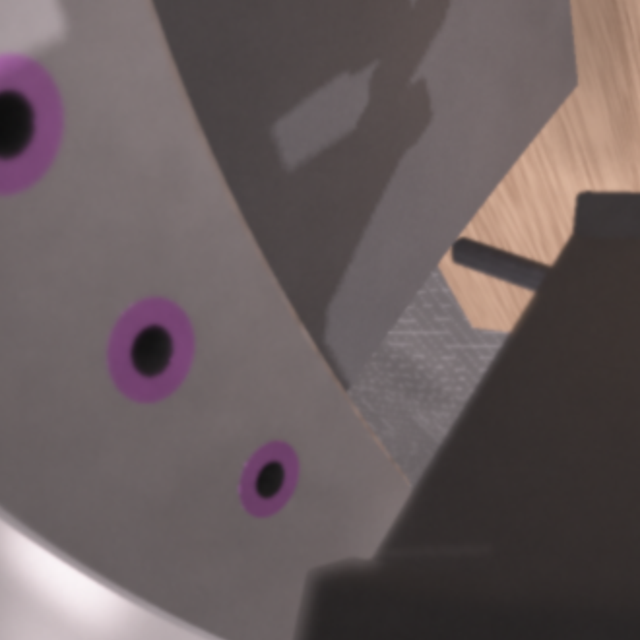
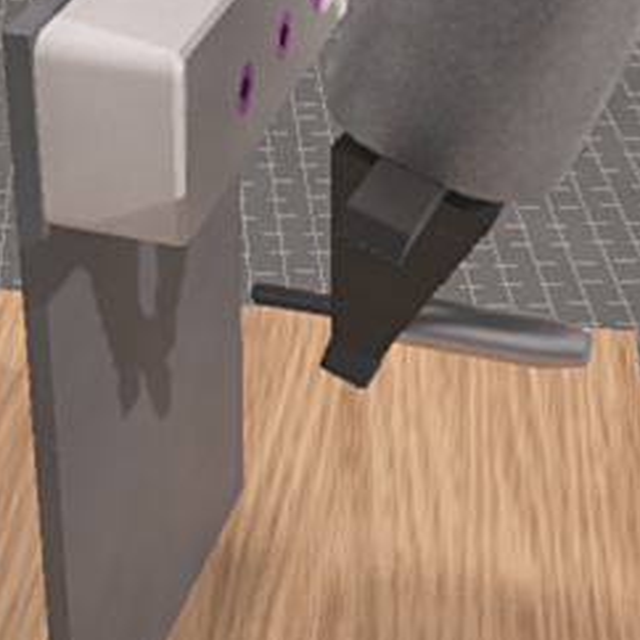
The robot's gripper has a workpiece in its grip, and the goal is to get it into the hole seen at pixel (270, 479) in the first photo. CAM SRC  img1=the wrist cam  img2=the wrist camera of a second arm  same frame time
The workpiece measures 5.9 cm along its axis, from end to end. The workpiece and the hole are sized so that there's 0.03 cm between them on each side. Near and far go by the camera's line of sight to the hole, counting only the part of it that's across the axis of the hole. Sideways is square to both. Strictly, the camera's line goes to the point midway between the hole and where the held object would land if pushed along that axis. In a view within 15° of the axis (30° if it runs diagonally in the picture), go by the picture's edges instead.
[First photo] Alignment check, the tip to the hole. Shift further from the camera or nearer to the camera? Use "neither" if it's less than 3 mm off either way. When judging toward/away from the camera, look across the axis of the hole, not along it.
nearer
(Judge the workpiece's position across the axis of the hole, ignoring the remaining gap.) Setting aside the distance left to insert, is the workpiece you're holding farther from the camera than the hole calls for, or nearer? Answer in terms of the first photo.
Farther
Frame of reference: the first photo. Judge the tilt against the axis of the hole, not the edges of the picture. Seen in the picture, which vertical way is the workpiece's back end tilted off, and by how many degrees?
Down, 6°
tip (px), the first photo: [456, 248]
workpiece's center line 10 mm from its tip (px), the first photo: [519, 270]
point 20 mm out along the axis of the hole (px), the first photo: [424, 560]
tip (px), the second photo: [253, 292]
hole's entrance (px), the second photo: [245, 88]
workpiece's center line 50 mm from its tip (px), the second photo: [532, 340]
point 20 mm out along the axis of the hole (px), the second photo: [360, 105]
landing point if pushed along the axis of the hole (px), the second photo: [244, 290]
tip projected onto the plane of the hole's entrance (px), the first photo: [445, 246]
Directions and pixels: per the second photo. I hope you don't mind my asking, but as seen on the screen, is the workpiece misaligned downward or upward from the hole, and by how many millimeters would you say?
Downward, 34 mm
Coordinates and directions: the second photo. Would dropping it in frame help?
No
